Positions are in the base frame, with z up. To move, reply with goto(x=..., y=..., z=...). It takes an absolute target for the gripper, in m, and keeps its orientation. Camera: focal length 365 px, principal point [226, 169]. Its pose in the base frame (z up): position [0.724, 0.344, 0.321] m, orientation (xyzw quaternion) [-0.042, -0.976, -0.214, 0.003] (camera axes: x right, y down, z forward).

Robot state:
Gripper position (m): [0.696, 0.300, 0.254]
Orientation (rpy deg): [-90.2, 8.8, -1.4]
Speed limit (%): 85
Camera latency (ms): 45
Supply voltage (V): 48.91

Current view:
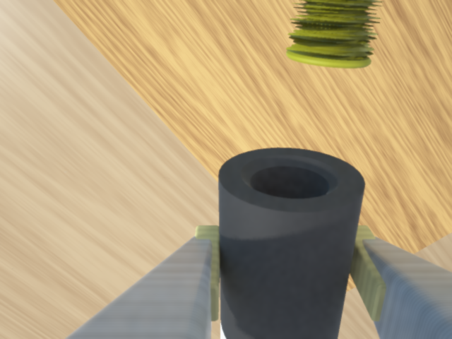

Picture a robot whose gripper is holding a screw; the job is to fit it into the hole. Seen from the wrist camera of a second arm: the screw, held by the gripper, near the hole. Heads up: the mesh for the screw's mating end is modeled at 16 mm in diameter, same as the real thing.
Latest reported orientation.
[-90.2, 8.8, -1.4]

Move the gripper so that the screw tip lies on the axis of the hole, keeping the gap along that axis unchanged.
goto(x=0.701, y=0.300, z=0.255)
